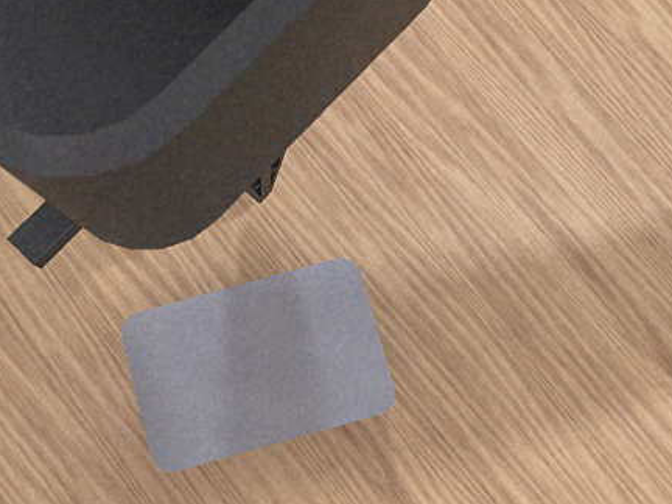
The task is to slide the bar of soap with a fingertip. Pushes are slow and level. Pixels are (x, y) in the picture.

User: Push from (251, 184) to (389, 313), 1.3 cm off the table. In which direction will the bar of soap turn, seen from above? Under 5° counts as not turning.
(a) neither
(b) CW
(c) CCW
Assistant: b
